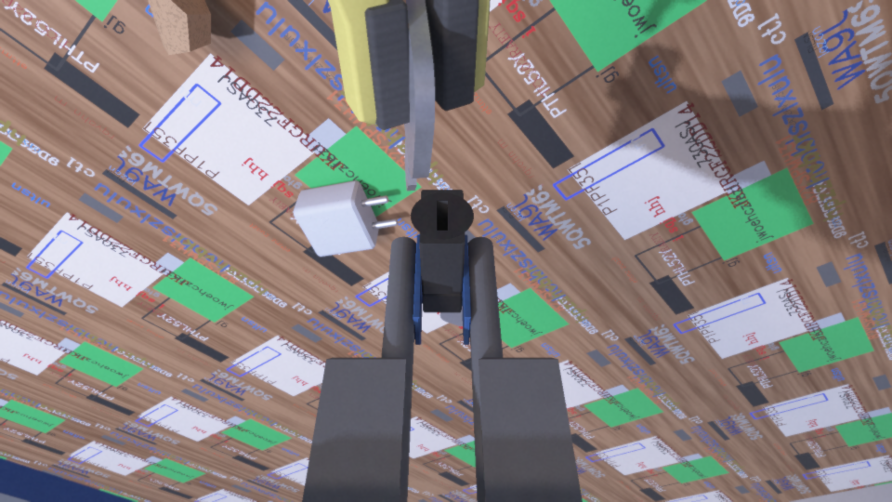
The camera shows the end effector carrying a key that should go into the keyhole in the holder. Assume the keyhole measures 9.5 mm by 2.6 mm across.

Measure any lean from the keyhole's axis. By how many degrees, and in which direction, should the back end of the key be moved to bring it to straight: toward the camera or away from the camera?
15°, away from the camera

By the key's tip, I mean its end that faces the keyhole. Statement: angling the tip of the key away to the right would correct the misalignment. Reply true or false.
true

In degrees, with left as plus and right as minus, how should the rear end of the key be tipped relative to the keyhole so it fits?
+4°

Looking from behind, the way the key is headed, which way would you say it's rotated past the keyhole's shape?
Counterclockwise.

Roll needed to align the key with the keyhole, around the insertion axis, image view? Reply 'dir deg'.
cw 7

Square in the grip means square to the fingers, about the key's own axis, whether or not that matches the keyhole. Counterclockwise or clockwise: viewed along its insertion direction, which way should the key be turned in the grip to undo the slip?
It should be turned counterclockwise in the grip.

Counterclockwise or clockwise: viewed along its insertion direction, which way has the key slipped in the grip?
It has slipped clockwise in the grip.

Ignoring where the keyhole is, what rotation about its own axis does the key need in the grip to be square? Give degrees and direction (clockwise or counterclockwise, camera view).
19° counterclockwise

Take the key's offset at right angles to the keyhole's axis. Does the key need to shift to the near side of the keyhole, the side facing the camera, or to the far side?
near

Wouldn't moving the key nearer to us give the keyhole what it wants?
Yes

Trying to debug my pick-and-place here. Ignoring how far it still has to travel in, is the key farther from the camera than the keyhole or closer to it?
Farther

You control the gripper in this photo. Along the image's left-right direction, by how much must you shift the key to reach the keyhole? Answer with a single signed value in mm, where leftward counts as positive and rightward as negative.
-7 mm
